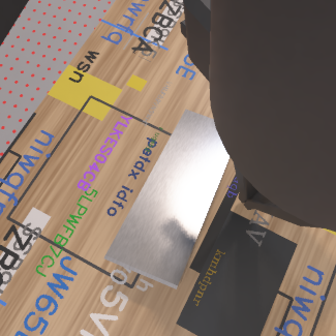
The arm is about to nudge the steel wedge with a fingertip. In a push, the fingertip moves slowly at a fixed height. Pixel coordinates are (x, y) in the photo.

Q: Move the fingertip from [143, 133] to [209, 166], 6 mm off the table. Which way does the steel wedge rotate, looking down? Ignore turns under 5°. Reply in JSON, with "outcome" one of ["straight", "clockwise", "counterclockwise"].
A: {"outcome": "clockwise"}
